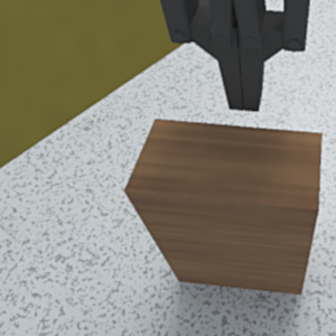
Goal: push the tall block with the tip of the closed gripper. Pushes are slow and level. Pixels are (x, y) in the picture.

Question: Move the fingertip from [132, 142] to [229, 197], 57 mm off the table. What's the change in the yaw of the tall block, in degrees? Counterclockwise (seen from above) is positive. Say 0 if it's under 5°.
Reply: 0

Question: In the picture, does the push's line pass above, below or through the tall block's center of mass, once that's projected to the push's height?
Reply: Through it

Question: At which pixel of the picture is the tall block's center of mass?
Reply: [238, 219]

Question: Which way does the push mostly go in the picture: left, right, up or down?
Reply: right
